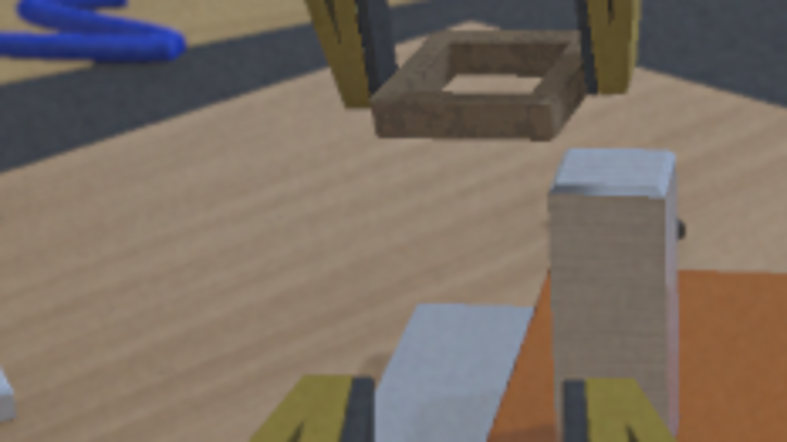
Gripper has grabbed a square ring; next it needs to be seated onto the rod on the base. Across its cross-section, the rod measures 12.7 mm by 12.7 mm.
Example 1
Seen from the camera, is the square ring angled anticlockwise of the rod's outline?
No

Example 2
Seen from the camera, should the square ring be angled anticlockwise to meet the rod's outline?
Yes

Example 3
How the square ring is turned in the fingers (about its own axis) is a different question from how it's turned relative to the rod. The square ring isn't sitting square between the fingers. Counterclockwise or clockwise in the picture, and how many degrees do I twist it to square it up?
Counterclockwise, 10°

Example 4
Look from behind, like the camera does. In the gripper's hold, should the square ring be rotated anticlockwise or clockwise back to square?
It should be rotated anticlockwise by 10 degrees.

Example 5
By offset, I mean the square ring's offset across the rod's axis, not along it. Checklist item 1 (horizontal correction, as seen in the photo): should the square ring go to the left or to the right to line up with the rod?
Right

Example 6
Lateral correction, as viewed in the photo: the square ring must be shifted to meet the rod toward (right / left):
Right

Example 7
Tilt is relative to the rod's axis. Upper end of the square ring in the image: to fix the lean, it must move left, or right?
right

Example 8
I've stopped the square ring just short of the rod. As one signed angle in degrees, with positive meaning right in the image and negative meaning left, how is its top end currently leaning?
-5°

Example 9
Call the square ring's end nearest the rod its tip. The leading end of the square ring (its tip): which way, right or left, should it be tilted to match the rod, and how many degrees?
Left, 5°

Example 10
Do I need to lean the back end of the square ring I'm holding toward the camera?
No.

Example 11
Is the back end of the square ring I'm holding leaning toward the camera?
Yes.
